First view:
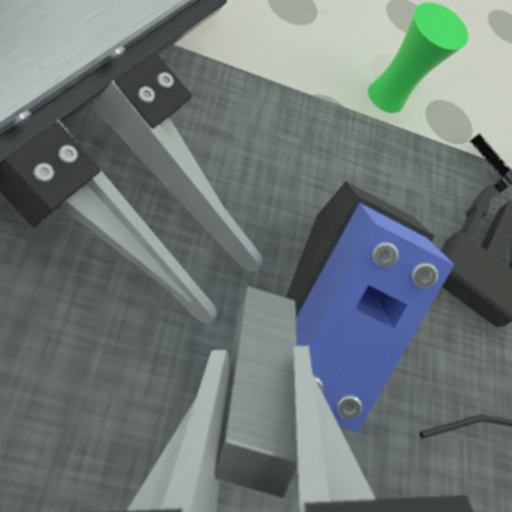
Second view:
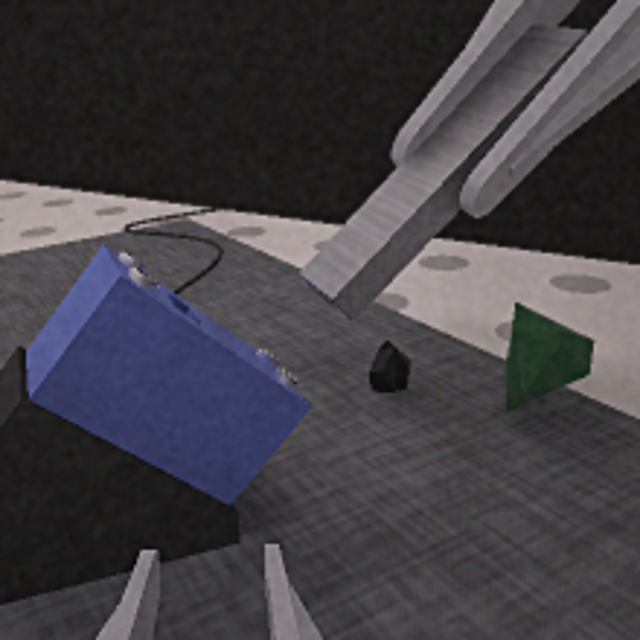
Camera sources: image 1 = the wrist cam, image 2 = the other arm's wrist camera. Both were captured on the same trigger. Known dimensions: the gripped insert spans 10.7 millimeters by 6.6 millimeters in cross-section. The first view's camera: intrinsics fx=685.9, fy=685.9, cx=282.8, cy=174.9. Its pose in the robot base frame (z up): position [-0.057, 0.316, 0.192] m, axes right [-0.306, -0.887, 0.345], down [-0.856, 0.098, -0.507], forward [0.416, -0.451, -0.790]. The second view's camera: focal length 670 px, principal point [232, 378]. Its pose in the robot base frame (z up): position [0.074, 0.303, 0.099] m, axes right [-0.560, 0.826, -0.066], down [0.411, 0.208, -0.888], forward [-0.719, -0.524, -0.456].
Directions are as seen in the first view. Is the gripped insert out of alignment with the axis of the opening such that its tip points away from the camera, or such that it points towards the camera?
Towards
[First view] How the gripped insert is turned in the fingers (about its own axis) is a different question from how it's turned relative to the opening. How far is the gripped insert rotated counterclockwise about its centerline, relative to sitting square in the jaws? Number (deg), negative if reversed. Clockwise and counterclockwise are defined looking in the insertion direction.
-21
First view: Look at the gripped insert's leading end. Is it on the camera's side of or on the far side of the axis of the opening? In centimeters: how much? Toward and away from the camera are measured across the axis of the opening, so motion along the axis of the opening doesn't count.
Camera's side, 1.40 cm
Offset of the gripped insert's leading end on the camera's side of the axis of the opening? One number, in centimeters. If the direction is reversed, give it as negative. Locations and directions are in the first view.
1.40
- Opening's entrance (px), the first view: [381, 306]
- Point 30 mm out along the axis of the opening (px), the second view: [277, 184]
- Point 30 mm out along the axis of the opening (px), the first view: [406, 355]
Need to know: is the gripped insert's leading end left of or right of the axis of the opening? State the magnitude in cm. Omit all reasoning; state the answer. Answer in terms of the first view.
Left, 2.53 cm
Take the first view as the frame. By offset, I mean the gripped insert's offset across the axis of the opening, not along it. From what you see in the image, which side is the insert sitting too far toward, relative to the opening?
The left
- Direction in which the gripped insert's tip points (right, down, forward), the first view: [0.01, -0.24, 0.97]
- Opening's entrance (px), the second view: [183, 307]
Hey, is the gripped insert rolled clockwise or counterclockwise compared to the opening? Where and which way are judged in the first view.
Counterclockwise
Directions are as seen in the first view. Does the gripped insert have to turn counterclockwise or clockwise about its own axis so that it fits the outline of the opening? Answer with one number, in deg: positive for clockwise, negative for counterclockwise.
10
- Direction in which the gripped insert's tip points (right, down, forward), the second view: [-0.68, 0.72, 0.10]
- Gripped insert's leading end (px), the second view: [324, 298]
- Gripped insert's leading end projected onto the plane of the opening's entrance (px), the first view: [266, 281]
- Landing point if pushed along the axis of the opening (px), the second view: [254, 385]
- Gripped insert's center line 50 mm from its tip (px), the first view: [256, 452]
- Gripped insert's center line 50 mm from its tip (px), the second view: [547, 62]
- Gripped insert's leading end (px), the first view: [266, 306]
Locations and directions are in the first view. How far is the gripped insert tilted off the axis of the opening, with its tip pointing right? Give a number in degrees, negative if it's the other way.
3
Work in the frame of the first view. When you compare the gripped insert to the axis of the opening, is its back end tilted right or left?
Left
